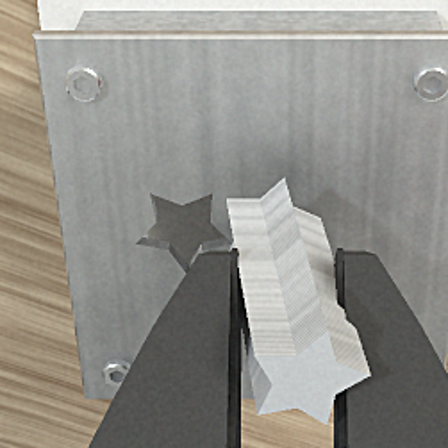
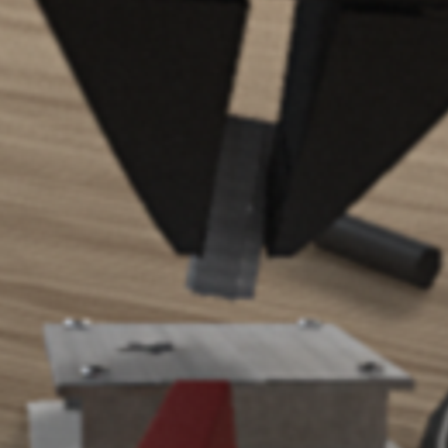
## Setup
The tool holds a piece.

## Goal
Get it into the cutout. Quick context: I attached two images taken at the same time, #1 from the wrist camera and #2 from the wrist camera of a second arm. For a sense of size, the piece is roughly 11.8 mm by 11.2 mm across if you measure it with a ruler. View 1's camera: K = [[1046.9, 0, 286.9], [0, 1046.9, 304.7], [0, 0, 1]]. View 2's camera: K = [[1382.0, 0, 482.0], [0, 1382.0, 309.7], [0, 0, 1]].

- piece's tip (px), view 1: [269, 222]
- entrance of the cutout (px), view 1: [183, 230]
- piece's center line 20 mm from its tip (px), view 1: [292, 319]
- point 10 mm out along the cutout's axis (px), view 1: [176, 272]
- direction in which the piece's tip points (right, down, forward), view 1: [-0.14, -0.57, 0.81]
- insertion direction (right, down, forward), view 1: [0.00, -0.57, 0.82]
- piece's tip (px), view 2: [217, 295]
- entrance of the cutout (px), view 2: [152, 348]
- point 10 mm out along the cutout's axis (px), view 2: [153, 286]
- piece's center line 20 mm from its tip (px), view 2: [236, 177]
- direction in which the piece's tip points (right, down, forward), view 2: [-0.18, 0.98, 0.10]
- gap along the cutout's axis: 8 mm
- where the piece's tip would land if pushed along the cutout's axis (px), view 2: [216, 341]
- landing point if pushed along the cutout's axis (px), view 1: [270, 190]
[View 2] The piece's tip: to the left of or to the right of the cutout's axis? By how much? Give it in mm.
10 mm right
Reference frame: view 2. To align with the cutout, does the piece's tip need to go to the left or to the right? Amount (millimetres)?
10 mm left
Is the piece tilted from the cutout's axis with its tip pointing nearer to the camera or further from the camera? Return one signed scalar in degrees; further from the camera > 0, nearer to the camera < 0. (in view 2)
-1
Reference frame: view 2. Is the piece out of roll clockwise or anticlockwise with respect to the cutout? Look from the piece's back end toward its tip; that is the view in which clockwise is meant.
anticlockwise
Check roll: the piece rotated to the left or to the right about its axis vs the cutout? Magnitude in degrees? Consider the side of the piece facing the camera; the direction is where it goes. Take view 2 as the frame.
19 degrees right
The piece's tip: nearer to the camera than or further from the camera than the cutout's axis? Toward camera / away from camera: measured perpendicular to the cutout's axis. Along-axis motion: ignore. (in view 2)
further
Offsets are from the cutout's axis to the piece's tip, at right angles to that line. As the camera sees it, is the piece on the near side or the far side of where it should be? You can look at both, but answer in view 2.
the far side
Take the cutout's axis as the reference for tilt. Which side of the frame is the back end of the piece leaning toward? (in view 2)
Right
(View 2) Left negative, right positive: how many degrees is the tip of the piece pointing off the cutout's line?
-8°
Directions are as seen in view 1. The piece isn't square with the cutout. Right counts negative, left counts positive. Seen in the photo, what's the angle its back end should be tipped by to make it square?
8°
